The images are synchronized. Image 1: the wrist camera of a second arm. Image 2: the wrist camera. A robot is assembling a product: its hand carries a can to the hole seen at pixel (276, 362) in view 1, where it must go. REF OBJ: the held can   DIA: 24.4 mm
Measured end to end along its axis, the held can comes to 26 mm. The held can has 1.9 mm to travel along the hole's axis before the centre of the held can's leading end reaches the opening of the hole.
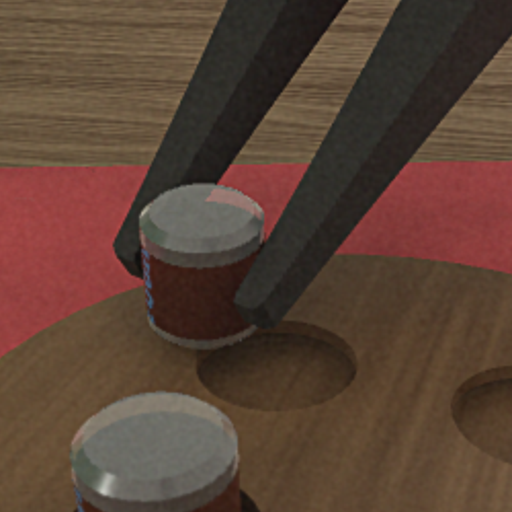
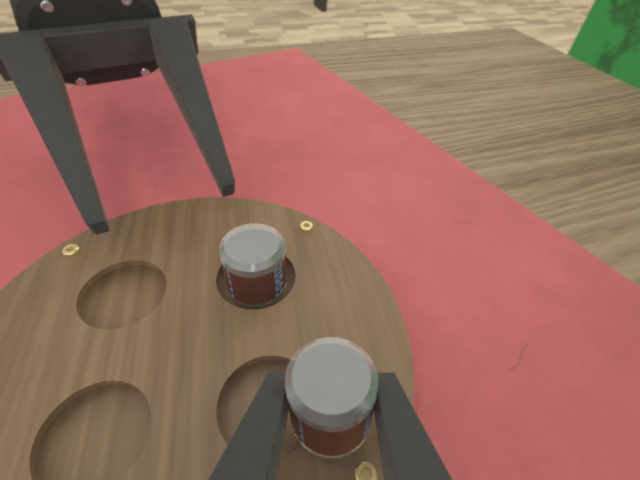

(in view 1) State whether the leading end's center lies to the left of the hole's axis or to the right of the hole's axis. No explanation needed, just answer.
Left
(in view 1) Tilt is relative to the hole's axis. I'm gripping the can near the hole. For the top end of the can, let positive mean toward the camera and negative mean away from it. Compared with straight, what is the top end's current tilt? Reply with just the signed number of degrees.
5.8
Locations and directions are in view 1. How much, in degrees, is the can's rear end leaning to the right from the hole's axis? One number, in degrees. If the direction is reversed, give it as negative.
0.8
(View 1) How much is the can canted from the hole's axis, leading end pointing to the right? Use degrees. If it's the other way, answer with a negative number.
-0.8
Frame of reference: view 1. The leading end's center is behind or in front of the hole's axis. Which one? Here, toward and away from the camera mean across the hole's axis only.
Behind
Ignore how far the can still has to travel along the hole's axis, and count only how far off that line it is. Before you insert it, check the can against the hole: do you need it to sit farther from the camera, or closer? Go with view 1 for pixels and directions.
Closer
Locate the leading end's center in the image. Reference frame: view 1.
(206, 318)
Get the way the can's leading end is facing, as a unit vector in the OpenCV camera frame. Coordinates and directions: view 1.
[-0.01, 0.80, 0.60]
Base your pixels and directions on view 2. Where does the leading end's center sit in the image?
(331, 415)
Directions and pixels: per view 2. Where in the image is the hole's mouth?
(268, 403)
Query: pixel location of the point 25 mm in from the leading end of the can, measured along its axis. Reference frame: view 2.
(331, 376)
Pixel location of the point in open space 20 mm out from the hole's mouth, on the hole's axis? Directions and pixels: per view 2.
(264, 377)
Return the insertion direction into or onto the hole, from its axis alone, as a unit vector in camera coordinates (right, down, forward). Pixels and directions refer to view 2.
[-0.05, 0.68, 0.73]
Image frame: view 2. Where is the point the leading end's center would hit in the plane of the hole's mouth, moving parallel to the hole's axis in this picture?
(330, 418)
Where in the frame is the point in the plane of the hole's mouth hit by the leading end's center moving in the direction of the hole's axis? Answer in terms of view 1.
(206, 326)
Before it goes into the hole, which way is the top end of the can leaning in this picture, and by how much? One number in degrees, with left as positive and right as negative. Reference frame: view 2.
3.9°
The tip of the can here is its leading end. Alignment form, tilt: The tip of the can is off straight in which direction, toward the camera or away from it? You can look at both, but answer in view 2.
The tip is off straight by 4.4° toward the camera.
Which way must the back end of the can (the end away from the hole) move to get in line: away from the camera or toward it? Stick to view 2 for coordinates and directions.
Toward it
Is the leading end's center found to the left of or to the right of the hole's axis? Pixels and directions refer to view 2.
Right
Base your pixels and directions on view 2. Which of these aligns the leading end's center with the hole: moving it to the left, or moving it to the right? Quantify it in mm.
Left, 20 mm
